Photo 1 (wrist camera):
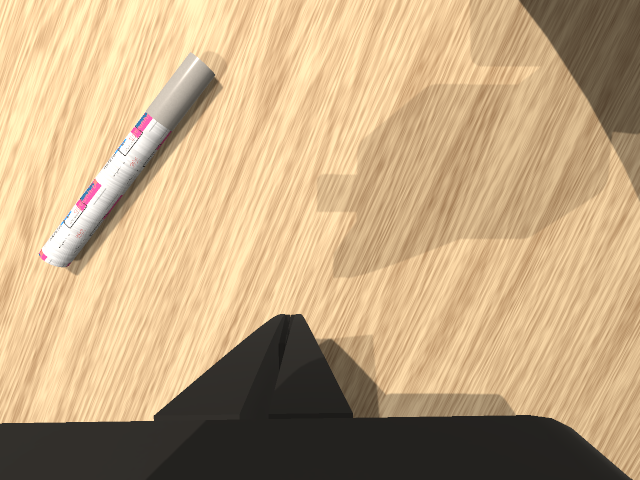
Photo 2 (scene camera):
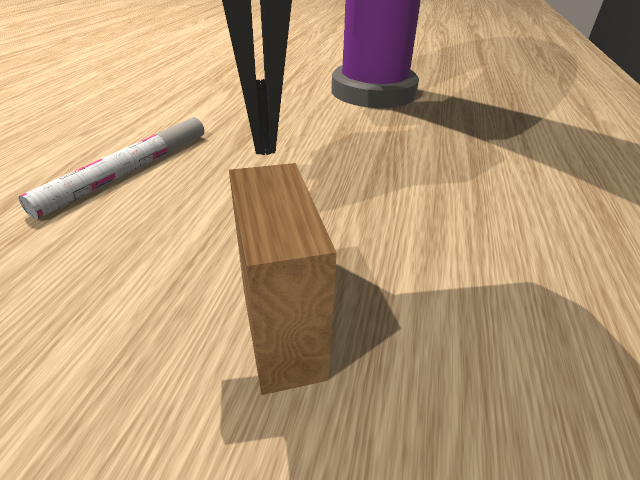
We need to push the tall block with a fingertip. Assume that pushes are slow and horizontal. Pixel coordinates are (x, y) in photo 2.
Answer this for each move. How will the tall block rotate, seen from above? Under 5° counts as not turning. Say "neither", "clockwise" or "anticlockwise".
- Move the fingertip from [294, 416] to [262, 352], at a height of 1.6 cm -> clockwise
